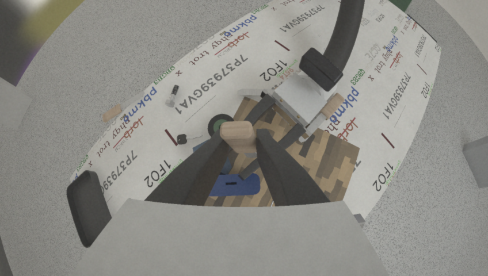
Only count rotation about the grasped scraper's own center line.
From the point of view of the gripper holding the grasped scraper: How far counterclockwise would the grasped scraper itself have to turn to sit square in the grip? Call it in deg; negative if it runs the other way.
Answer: -0.1
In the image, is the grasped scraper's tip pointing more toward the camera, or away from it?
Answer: away
